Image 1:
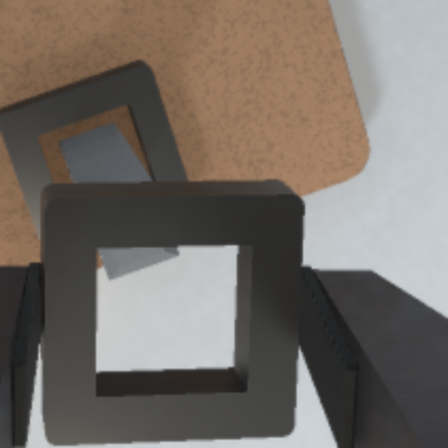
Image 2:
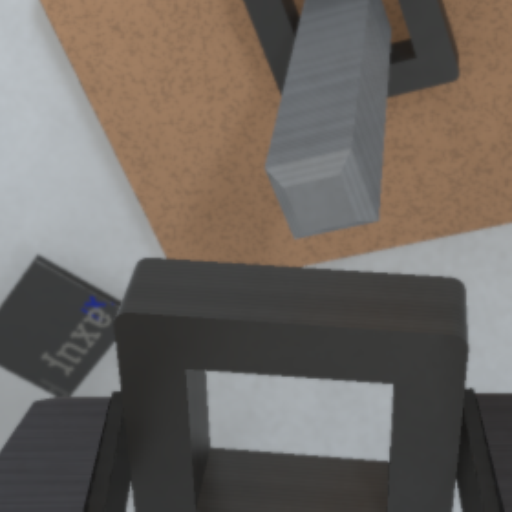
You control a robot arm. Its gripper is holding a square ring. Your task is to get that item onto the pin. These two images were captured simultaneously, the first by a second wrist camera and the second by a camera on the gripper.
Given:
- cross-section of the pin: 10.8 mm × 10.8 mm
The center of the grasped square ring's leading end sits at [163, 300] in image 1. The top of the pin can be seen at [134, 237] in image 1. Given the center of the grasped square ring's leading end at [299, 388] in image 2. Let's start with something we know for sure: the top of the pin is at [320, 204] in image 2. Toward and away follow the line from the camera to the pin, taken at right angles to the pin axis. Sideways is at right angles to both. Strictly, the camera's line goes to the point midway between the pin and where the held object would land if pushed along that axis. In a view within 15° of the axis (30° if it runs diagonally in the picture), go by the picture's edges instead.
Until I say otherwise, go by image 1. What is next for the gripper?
Roll the square ring 19 degrees counterclockwise, as seen from its tail end. Then guide it straight on.
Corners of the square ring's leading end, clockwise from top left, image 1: [40, 182], [288, 178], [278, 410], [41, 419]
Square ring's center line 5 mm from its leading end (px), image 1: [170, 314]
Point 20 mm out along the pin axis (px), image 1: [156, 280]
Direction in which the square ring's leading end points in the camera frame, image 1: [-0.10, -0.21, 0.97]
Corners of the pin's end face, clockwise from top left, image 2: [283, 187], [339, 175], [357, 221], [302, 233]
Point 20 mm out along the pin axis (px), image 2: [303, 321]
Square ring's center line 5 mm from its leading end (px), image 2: [293, 429]
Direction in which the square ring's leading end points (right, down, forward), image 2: [0.09, -0.47, 0.88]
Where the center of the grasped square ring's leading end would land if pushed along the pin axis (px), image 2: [324, 207]
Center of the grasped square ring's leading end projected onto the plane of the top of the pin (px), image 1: [131, 235]
